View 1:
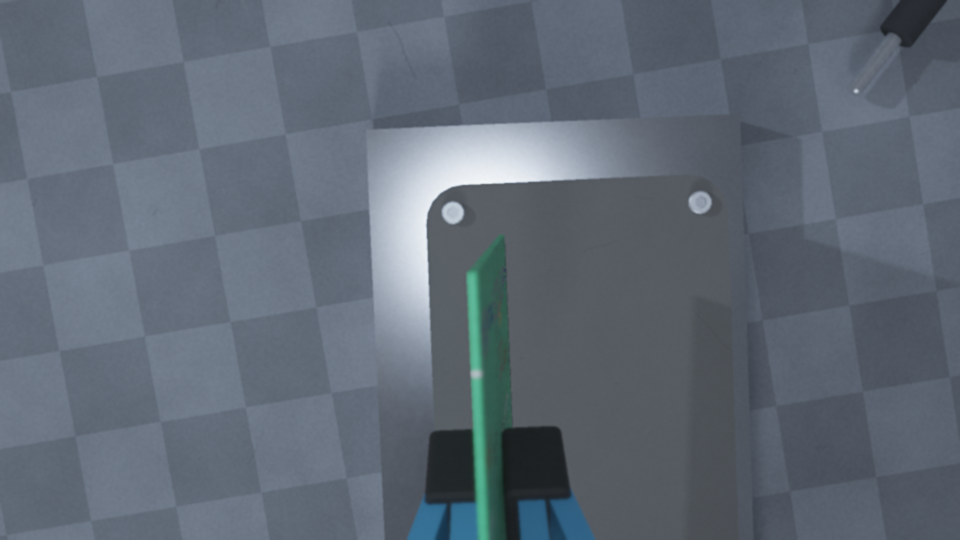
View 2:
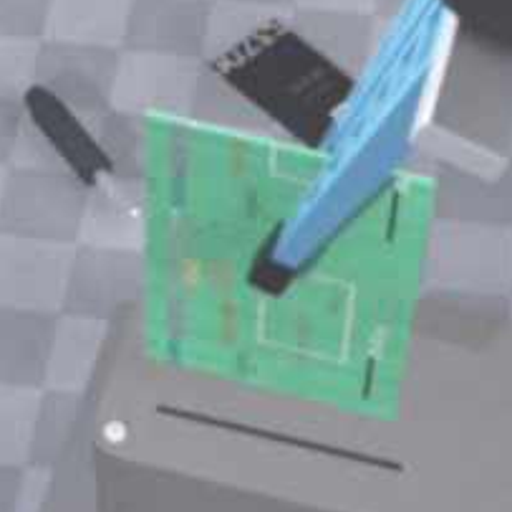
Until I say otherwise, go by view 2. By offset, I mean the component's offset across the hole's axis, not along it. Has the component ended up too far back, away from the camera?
Yes
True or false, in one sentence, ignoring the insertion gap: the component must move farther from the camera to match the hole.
False, it must not move farther from the camera.
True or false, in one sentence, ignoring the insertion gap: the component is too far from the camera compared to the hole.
True, it is too far from the camera.
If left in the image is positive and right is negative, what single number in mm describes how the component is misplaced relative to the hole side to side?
+2.4 mm
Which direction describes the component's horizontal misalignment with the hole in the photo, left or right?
Left
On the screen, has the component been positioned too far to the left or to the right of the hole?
It has been positioned too far to the left.
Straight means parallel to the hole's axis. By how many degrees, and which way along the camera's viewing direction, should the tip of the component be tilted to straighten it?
3° toward the camera
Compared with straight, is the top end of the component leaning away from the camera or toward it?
Toward
